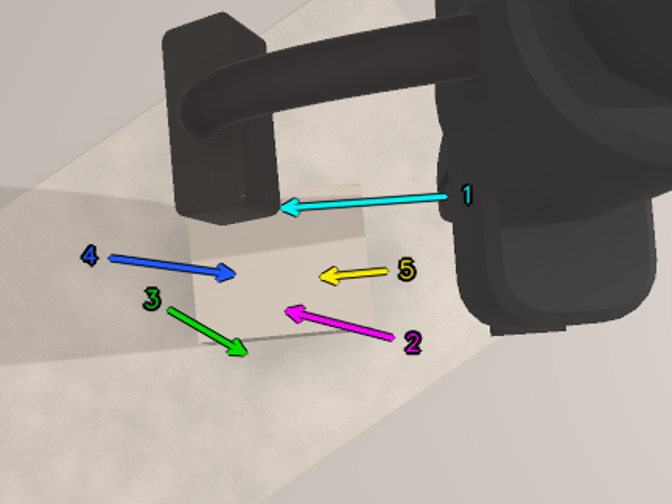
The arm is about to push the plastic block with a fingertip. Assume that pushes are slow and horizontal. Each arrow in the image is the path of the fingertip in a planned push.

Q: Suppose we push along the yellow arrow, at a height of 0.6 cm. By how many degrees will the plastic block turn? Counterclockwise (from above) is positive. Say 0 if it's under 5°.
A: 0
